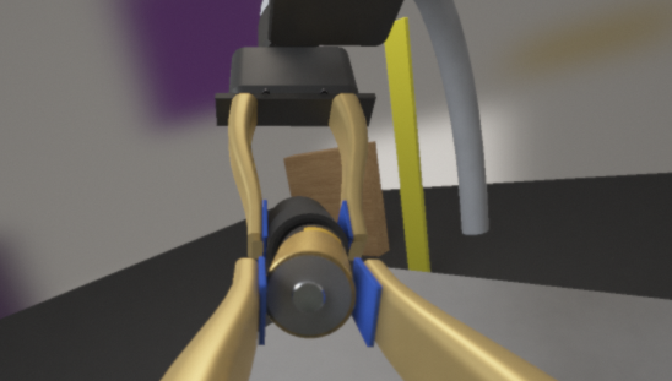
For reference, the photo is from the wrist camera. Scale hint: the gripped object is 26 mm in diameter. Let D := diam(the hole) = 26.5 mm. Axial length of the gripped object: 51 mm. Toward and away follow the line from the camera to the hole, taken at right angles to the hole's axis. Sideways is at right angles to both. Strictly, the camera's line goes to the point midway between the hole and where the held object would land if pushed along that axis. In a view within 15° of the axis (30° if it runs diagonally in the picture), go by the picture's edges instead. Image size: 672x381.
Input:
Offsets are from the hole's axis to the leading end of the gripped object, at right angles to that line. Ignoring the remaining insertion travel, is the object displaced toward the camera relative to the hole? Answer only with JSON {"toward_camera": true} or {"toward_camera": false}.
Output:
{"toward_camera": true}
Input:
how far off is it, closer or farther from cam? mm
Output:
closer, 2 mm
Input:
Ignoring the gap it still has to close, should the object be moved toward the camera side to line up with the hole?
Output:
No
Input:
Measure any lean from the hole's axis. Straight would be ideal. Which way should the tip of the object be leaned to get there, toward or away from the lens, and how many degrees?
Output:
Toward the lens, 8°
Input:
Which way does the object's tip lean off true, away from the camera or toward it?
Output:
Away
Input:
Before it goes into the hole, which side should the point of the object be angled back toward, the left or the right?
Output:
It should be angled back toward the left.
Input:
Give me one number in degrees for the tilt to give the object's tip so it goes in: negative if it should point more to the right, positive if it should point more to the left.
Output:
+6°
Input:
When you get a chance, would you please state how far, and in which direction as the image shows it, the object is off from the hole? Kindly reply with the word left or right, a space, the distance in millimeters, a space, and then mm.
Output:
right 1 mm
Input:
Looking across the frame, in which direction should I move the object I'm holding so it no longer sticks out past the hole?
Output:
To the left.
